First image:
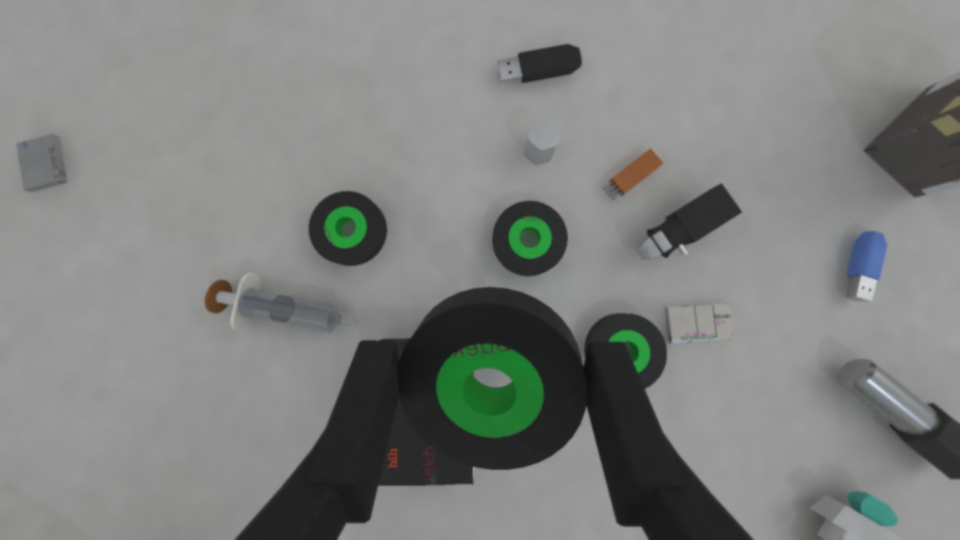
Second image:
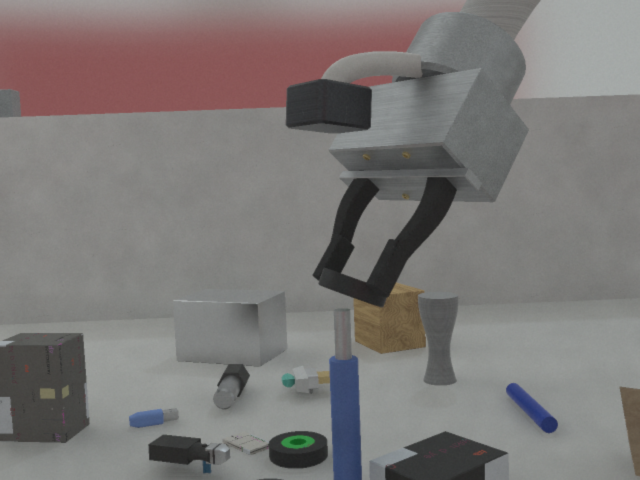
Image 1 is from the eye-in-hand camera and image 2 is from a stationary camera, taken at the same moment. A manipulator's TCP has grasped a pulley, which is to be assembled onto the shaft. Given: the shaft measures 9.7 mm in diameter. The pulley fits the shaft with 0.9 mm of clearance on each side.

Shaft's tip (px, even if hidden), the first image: (509, 348)
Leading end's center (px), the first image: (494, 366)
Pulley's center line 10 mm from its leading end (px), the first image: (489, 391)
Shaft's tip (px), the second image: (341, 310)
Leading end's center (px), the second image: (350, 296)
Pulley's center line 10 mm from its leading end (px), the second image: (356, 279)
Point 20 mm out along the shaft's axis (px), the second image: (340, 275)
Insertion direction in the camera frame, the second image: [0.04, 0.99, 0.10]
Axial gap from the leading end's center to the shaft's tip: 8.1 mm
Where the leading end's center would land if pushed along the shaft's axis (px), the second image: (350, 310)
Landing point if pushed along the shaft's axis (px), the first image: (493, 361)
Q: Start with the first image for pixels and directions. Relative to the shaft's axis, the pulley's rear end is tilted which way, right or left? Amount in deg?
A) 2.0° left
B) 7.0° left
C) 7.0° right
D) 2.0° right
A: B
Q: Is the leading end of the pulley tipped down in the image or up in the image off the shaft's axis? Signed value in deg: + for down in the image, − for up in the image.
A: -22.2
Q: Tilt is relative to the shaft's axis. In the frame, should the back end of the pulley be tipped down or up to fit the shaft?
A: up
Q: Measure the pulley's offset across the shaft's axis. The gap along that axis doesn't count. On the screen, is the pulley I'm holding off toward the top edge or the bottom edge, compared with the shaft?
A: bottom
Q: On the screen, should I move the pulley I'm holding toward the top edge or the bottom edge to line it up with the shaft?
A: top
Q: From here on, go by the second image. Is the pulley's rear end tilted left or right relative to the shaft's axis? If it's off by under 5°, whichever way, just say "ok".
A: Right
